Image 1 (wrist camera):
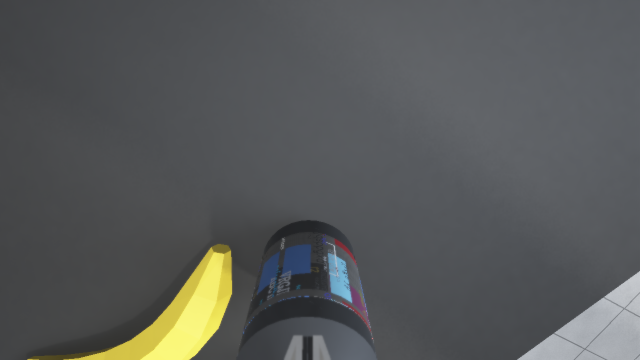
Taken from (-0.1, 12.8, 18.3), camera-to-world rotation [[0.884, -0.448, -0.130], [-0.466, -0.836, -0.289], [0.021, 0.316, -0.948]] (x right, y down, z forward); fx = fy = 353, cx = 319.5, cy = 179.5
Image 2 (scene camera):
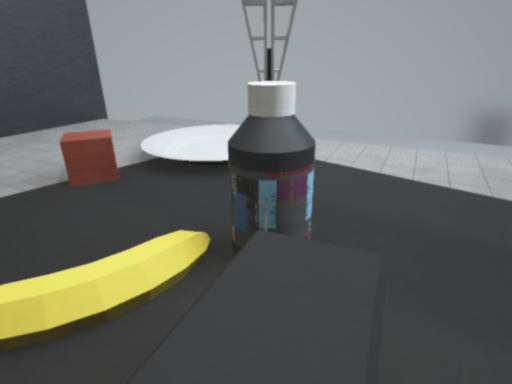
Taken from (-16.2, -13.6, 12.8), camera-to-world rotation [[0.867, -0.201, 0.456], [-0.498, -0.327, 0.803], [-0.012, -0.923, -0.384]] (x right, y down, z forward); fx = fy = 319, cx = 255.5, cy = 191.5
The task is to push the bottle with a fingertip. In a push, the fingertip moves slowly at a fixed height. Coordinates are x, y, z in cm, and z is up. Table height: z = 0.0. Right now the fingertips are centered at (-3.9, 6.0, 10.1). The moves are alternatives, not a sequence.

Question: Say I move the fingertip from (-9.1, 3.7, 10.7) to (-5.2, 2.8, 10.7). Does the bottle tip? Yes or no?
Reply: Yes

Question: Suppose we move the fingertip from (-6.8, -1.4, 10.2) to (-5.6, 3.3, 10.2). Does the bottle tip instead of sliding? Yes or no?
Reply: Yes

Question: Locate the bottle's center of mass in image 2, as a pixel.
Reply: (270, 189)
